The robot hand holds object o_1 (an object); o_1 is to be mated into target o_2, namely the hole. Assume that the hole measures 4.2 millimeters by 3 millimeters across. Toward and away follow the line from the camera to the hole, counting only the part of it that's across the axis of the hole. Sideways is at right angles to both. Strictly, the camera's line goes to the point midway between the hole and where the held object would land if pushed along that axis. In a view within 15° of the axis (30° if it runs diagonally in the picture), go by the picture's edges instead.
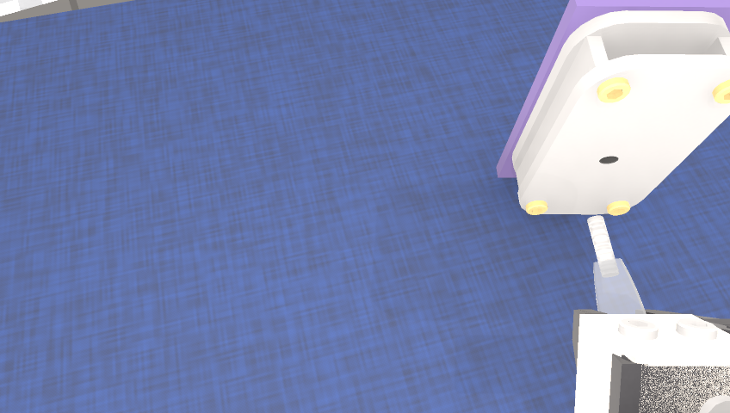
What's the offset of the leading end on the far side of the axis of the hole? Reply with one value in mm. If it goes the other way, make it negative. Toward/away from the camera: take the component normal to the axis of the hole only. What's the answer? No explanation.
5.0
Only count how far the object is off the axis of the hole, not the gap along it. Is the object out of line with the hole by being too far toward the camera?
No
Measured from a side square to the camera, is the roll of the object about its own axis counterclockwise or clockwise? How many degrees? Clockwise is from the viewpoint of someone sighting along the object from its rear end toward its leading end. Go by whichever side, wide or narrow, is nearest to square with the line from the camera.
Unclear from this view: probably between 8° clockwise and 21° counterclockwise. A closer look or another angle would help.
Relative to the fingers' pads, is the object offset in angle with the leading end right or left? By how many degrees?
0°
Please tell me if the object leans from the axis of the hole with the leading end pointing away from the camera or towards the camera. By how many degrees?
Away, 3°
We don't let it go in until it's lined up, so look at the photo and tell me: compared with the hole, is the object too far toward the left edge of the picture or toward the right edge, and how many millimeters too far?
Toward the left edge, 6.2 mm
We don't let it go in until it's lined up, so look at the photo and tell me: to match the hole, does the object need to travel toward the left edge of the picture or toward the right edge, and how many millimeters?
Toward the right edge, 6.2 mm
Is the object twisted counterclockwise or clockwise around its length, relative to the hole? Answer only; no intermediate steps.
Counterclockwise
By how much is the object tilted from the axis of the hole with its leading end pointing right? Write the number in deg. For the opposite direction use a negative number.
-1
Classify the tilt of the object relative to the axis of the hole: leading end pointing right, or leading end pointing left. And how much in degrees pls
Left, 1°
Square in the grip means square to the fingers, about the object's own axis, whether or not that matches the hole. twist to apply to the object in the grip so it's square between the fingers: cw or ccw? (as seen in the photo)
cw
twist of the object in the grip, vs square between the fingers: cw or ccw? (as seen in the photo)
ccw
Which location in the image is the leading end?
(595,218)
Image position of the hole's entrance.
(608,160)
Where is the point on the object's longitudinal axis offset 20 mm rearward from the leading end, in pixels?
(616,294)
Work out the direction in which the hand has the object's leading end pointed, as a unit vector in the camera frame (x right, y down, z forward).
[0.00, -0.85, 0.52]
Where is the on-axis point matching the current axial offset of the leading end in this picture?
(620,203)
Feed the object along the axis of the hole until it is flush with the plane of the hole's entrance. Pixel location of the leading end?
(584,175)
